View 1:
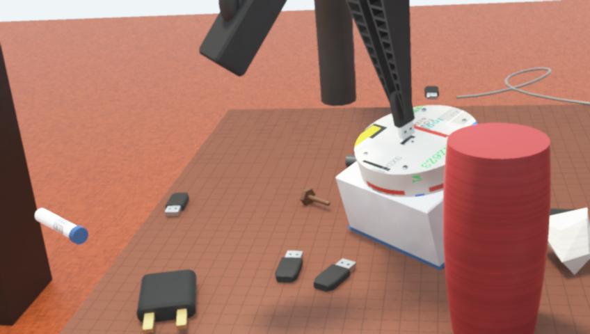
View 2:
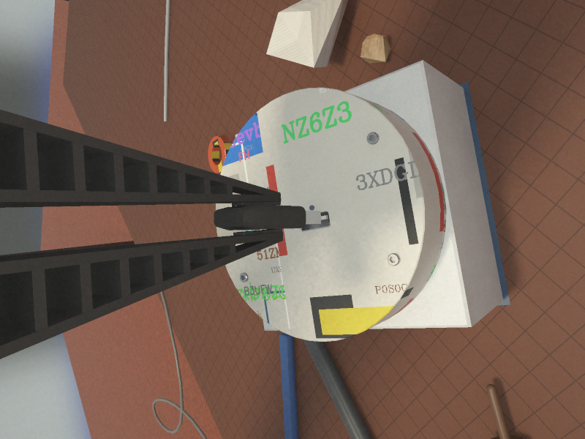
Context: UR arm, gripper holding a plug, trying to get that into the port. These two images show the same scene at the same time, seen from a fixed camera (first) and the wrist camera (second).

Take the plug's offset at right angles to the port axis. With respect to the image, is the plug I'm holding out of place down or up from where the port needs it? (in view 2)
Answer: up
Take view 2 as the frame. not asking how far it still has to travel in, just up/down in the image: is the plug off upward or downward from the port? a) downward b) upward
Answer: b
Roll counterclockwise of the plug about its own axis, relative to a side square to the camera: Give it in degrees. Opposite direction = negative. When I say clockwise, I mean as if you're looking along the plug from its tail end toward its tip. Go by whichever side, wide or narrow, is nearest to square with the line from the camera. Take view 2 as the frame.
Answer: +3
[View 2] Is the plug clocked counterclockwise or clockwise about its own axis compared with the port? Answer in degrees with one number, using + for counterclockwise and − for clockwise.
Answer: -7
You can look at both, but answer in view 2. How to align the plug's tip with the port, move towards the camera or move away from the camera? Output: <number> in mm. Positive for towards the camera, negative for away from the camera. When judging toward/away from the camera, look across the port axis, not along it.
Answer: -0.4
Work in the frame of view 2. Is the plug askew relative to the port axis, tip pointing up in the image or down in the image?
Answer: Down
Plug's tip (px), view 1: (407, 135)
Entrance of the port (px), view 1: (407, 140)
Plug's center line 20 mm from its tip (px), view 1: (402, 113)
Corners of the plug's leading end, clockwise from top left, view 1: (399, 138), (411, 130), (415, 132), (403, 140)
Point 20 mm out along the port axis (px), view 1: (402, 117)
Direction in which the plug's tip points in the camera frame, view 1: [0.24, 0.80, 0.54]
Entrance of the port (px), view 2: (314, 221)
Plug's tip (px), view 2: (307, 218)
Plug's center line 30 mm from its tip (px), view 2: (249, 217)
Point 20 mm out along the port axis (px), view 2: (280, 224)
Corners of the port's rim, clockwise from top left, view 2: (299, 218), (327, 212), (329, 225), (302, 230)
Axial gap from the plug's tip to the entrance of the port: 4.9 mm
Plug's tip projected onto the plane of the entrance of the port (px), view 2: (314, 217)
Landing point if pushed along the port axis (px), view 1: (408, 141)
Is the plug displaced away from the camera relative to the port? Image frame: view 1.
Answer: No
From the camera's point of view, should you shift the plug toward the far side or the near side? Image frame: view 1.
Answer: The far side
